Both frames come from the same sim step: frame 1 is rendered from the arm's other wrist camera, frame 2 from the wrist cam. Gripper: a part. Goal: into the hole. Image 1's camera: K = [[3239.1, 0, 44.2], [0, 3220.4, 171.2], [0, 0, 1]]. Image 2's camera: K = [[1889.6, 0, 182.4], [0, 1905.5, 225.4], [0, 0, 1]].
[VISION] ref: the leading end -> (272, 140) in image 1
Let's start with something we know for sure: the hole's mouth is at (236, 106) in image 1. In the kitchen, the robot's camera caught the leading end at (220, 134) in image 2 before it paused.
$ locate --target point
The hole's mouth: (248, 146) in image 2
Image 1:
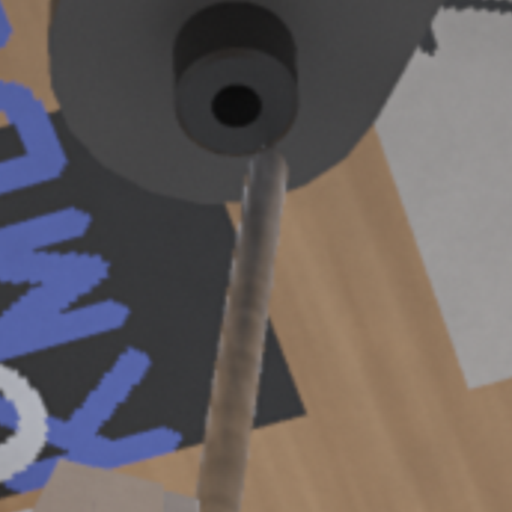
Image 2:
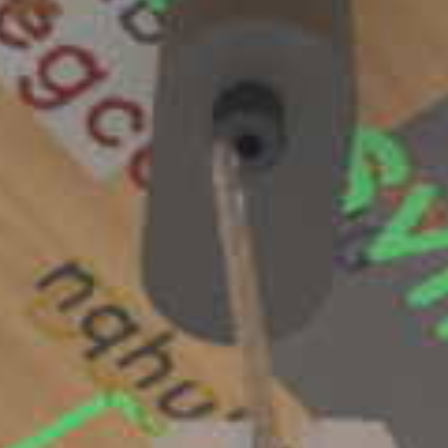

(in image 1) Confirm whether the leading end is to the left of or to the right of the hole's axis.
Right
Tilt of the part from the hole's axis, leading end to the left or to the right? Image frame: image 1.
Right
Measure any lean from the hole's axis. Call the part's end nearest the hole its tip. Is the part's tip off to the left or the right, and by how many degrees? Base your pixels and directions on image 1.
The right, 6°
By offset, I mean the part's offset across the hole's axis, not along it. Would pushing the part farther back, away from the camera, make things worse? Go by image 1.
Yes
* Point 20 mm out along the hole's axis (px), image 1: (245, 306)
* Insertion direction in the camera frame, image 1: [0.03, -0.51, 0.86]
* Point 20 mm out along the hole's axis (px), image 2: (244, 278)
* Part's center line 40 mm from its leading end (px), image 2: (261, 412)
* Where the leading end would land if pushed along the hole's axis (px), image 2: (220, 133)
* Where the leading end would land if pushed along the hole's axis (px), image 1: (272, 139)
